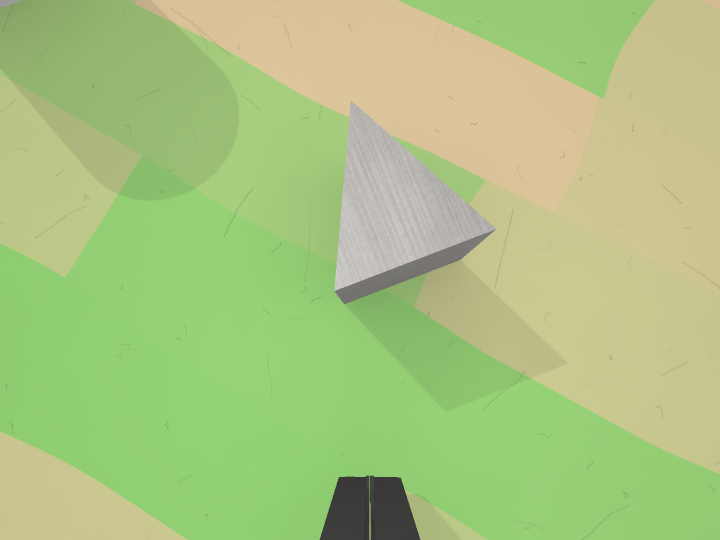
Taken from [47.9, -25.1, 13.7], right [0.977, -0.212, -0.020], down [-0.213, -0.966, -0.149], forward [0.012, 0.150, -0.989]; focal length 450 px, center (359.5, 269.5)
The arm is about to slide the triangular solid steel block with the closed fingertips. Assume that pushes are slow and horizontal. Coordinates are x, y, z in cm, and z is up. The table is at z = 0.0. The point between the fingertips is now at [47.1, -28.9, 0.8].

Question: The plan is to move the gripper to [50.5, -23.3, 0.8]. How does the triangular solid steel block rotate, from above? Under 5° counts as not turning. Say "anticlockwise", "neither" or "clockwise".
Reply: anticlockwise
